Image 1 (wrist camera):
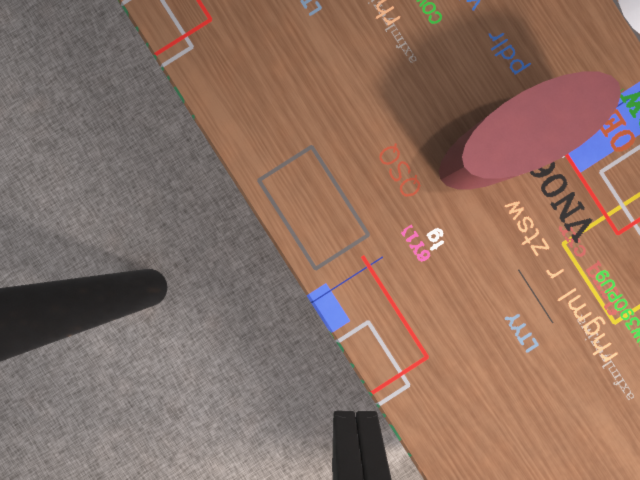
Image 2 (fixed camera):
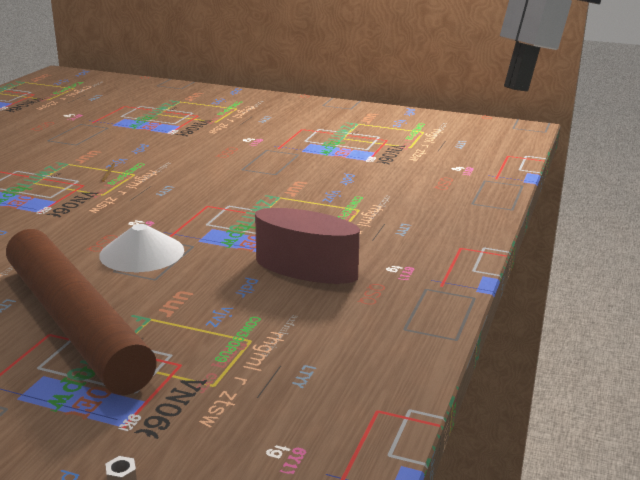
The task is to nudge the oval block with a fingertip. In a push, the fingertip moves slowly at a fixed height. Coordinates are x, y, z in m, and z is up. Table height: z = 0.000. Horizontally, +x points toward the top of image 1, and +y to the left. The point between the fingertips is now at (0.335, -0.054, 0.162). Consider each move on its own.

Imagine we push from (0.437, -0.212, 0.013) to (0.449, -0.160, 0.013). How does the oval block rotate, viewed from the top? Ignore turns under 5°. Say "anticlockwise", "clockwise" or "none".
anticlockwise

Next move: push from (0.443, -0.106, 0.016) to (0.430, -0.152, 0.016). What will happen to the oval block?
It slides, and turns counterclockwise by about 35° (seen from above).

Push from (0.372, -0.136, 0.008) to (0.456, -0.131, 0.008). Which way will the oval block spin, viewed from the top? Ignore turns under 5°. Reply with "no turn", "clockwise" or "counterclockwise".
clockwise

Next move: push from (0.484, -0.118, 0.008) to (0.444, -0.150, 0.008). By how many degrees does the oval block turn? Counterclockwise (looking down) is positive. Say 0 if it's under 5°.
45

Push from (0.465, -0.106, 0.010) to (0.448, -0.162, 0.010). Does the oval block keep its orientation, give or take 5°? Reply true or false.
false
